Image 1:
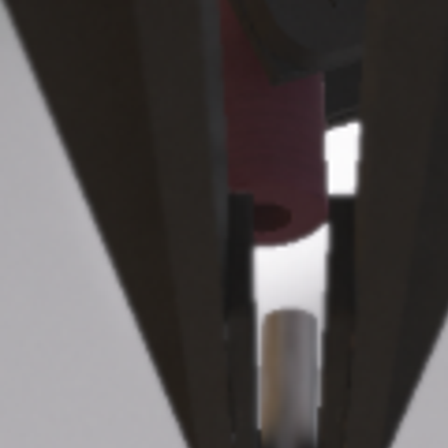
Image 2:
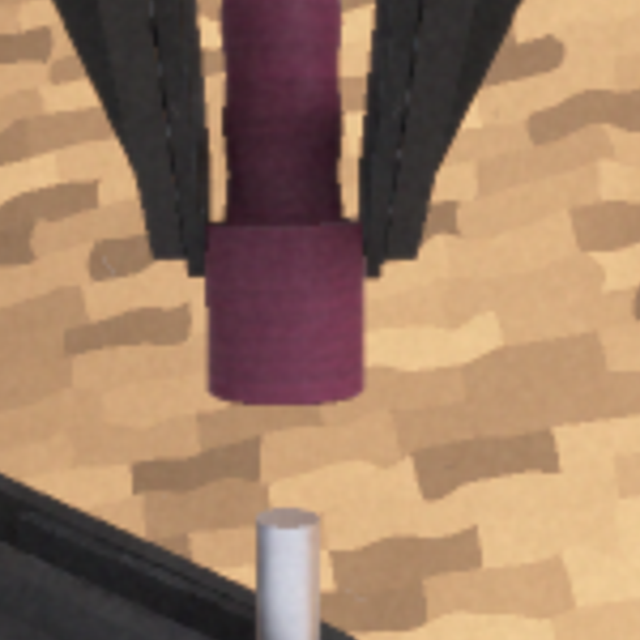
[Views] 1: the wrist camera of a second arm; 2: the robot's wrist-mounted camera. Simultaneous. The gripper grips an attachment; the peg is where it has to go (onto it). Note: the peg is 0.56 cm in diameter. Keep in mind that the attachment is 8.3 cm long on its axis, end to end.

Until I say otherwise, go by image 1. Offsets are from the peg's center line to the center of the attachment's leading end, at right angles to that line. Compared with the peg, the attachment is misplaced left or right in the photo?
Left

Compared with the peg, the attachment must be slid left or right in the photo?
Right

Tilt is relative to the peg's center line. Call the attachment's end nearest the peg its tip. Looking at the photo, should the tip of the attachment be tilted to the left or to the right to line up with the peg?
To the left.

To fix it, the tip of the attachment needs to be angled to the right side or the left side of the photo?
It needs to be angled to the left side.

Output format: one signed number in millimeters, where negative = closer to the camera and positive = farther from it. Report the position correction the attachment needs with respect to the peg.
2.0
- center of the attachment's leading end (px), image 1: [262, 218]
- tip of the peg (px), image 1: [289, 320]
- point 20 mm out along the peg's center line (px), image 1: [291, 146]
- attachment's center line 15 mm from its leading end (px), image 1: [257, 85]
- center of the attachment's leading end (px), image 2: [286, 392]
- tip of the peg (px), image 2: [287, 517]
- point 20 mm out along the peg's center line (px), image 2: [287, 292]
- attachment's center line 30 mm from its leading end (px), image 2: [281, 44]
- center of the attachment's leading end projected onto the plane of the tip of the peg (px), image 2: [286, 505]
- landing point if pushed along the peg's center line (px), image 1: [261, 311]
